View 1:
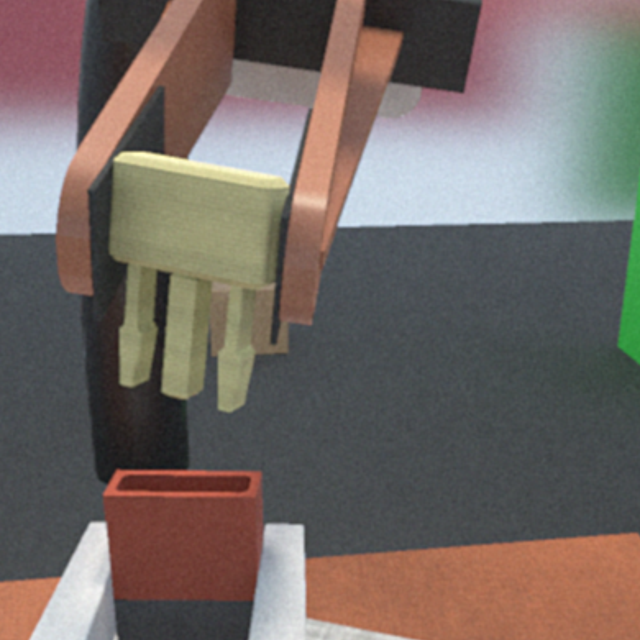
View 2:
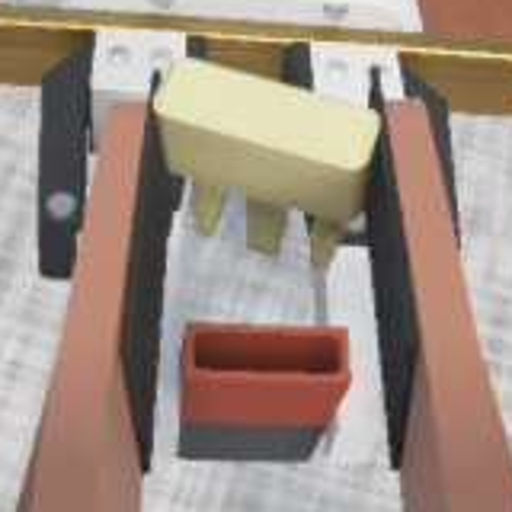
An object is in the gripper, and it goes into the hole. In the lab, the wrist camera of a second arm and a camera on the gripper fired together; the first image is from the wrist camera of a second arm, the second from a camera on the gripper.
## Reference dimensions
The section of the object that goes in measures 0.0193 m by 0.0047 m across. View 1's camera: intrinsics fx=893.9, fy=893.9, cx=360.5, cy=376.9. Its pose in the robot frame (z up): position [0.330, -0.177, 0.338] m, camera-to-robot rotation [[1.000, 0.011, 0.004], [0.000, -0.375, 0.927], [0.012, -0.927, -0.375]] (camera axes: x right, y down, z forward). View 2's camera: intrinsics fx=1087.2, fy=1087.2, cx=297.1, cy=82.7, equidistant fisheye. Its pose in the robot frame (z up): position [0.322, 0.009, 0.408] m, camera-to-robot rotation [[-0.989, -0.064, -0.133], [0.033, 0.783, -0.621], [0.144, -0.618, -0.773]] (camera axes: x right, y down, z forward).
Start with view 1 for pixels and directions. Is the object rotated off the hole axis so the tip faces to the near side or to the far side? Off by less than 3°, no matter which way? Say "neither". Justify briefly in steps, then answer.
If it were straight, the object would be seen about 69° from end-on
It's seen about 71° from end-on
Its tail end leans 71 - 69 = 2° to the far side, so its tip points to the near side
So: neither

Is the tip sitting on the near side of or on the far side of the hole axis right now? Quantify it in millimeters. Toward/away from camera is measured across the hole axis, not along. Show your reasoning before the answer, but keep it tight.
View 1: tip at (182, 393), hole at (184, 483)
View 2: tip at (267, 239), hole at (268, 352)
Let g be the gap along the axis, d the offset away from view 1's camera, and s the offset to the right in view 1
s ≈ 0.5 mm
In view 1 it looks 12.6 mm out along the axis: 0.9 g + 0.45 d = 12.6
In view 2 it looks 13.7 mm out along the axis: 0.4 g - 0.8 d - 0.45 s = 13.7
Solving: g = 18.2 mm, d = -8.3 mm
So: near side, 8.3 mm

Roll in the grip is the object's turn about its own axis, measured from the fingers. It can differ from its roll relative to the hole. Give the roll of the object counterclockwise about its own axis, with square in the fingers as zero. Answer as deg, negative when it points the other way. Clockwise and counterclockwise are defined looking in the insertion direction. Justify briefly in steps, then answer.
Across its tip, its midline runs from (129, 379) to (237, 407)
Square in the fingers, that would run from (120, 385) to (243, 401)
So it's rolled about 19° clockwise
So: -19

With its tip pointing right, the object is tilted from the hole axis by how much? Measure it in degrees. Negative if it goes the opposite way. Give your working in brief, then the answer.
Tip at (182, 393)
30 mm back along its center line: (200, 178)
If it were straight, that would be at (168, 177)
The difference has a component of 31.9 px right
At about 7.81 px/mm, that's 31.9 / 7.81 = 4.1 mm
Its tail end leans asin(4.1 / 30) = 8° that way, so its tip points left
So: -8

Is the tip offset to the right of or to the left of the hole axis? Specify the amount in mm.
right, 0.5 mm

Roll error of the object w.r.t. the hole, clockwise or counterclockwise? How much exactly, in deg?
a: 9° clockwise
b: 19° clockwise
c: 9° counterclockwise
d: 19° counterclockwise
b

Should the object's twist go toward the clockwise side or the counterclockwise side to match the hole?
counterclockwise
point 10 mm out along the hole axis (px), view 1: (180, 424)
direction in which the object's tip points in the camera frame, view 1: [-0.14, 0.95, 0.29]
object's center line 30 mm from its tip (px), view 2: (265, 115)
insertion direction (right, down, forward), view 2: [-0.15, 0.59, 0.79]
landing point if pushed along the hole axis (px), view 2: (251, 300)
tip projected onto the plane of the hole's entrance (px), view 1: (189, 508)

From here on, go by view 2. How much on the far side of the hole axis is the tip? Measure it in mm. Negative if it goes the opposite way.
7.1
